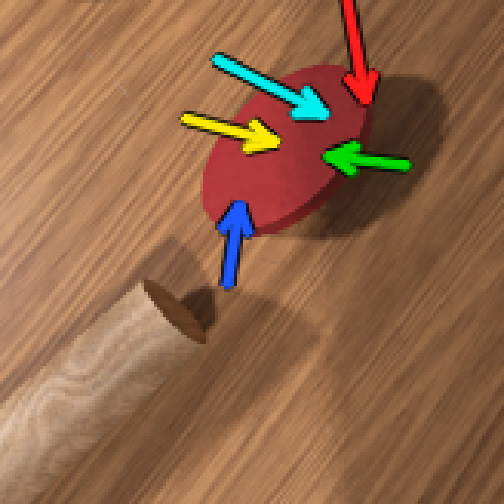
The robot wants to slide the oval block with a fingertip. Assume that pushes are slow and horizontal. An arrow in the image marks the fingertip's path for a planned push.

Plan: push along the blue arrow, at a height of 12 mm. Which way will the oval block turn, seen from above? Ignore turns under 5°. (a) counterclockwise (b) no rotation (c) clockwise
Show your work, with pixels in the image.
The push goes from (227, 283) to (239, 206).
In the image, it goes mostly up.
The center of mass is at (290, 150).
The push's line passes left of the center of mass.
Pushing up, left of the center of mass, turns it clockwise.
Answer: c
